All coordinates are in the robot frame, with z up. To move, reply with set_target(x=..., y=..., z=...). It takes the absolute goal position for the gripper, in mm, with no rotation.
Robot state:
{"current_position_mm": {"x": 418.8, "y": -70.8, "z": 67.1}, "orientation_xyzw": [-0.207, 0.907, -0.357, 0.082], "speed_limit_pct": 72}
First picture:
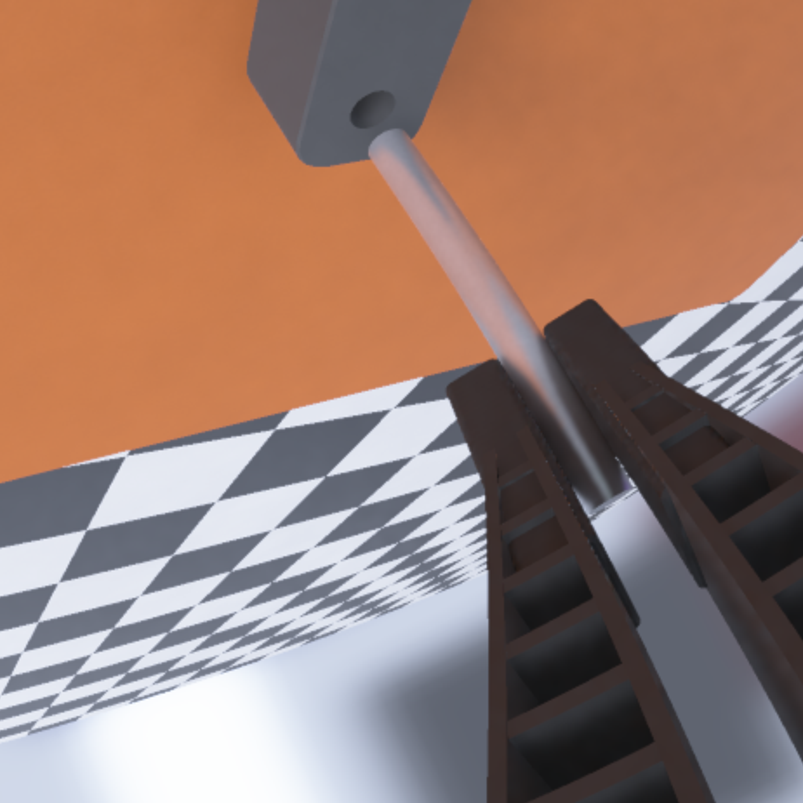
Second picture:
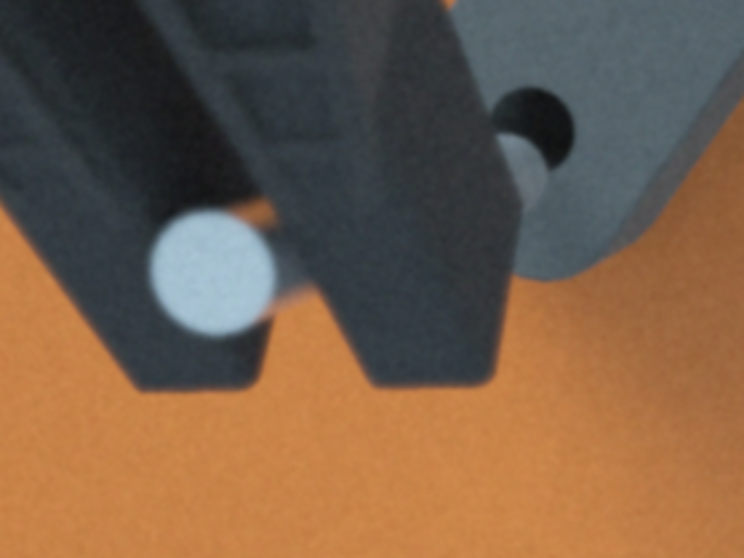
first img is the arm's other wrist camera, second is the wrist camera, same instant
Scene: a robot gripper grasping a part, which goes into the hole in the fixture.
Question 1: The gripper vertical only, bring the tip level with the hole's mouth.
set_target(x=418.8, y=-70.8, z=62.5)
